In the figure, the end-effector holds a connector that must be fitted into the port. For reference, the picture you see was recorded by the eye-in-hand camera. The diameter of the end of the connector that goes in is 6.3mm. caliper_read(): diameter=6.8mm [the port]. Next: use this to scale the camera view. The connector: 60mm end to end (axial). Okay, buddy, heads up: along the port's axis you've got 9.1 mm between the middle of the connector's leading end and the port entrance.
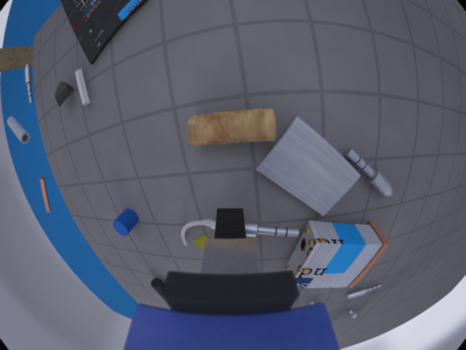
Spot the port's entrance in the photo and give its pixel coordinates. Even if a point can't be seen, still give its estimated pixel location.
[303, 244]
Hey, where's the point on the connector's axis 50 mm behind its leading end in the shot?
[226, 225]
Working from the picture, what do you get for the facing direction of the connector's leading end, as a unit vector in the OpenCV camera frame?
[0.99, 0.12, -0.06]
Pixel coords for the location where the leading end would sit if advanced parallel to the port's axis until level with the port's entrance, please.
[310, 233]
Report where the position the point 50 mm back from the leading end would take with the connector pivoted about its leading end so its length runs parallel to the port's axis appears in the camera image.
[227, 222]
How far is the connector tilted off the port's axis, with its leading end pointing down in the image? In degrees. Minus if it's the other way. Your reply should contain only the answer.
-2.2
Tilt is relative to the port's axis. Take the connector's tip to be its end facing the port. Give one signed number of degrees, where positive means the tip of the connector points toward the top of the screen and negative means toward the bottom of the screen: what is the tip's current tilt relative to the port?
2.2
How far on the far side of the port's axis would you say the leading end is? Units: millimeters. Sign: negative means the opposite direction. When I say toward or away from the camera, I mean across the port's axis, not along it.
-10.3
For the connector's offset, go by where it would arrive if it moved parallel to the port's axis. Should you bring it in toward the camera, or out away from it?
Out away from it
